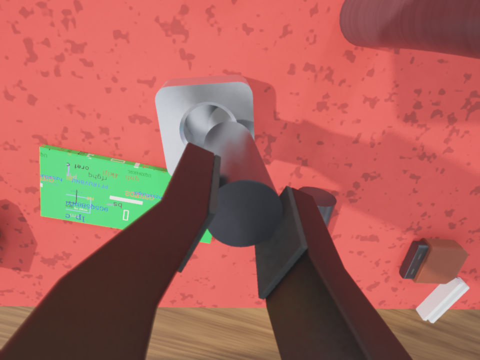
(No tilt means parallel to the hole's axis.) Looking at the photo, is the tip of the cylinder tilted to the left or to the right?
To the left.
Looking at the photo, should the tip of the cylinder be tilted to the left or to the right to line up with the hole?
To the right.
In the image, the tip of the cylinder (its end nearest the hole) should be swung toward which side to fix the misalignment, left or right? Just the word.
right
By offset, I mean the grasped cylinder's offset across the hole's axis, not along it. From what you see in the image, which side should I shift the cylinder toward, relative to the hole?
The left
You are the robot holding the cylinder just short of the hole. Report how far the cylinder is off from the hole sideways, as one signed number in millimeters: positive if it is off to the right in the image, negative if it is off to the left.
+9 mm
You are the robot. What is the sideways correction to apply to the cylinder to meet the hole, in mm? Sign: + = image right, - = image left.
-9 mm
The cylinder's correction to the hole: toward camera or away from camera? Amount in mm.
Toward camera, 4 mm.
